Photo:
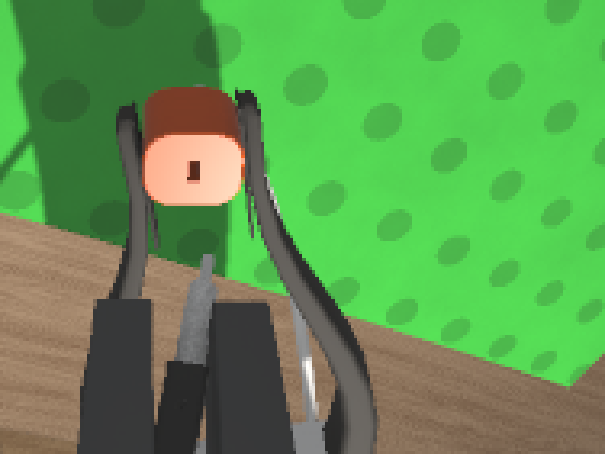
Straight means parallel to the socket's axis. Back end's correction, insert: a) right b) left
a
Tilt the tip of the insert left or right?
Left
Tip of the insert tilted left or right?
Right
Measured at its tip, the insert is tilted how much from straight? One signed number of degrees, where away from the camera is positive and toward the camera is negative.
-13°
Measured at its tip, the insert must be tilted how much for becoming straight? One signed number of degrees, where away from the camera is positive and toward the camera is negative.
+13°
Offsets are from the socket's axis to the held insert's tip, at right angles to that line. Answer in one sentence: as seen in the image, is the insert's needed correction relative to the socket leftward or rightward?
Its needed correction is leftward.
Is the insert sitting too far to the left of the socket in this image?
No
